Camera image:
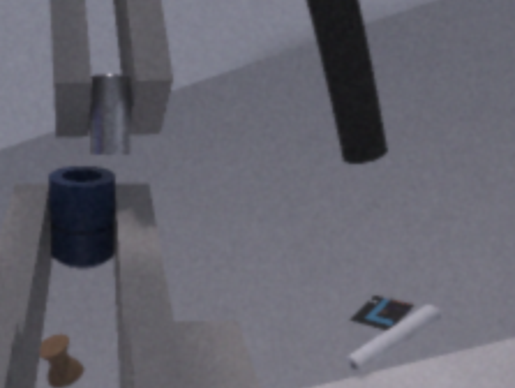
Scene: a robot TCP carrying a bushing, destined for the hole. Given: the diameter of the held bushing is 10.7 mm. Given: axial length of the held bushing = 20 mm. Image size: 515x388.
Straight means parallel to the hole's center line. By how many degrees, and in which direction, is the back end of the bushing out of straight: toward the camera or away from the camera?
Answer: 16.0°, away from the camera
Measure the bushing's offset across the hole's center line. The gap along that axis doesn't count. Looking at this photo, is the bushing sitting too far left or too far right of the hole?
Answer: It's sitting too far right.
